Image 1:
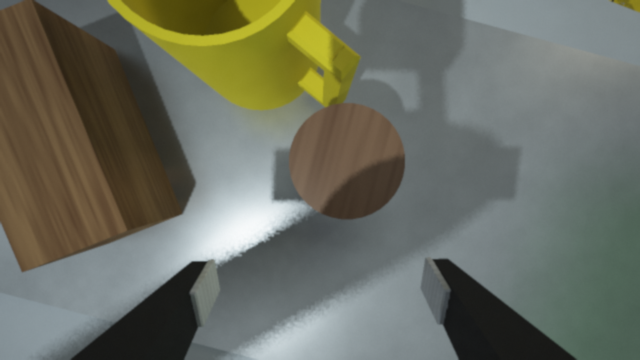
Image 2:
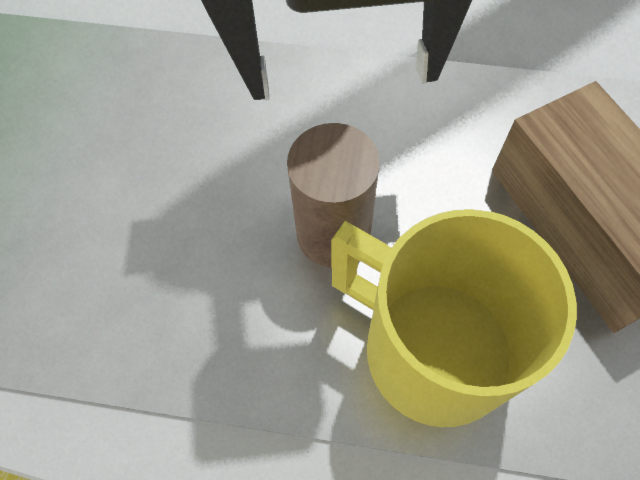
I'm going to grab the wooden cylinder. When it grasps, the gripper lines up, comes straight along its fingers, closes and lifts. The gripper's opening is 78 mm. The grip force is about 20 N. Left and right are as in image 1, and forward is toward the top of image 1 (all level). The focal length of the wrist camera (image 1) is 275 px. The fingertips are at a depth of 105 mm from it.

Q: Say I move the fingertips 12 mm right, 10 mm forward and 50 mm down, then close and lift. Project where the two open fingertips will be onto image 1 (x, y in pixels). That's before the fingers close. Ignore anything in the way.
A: (271, 225) and (409, 223)

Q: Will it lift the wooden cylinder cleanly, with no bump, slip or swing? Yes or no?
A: No
